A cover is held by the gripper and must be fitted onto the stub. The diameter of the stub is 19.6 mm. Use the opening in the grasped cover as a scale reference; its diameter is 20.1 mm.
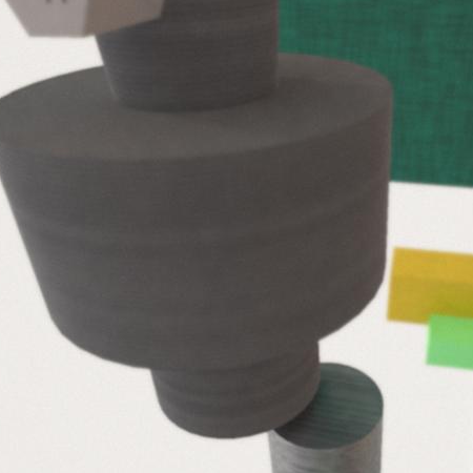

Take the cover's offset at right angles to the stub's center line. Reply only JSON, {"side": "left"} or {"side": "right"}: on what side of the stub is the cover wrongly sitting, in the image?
{"side": "left"}

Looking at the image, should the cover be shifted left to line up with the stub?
No

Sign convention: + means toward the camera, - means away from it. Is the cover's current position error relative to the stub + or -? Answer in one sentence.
The error is -.

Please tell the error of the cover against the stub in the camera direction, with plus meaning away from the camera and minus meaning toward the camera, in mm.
+6.3 mm

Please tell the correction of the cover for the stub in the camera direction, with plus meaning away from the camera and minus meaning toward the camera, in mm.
-6.3 mm
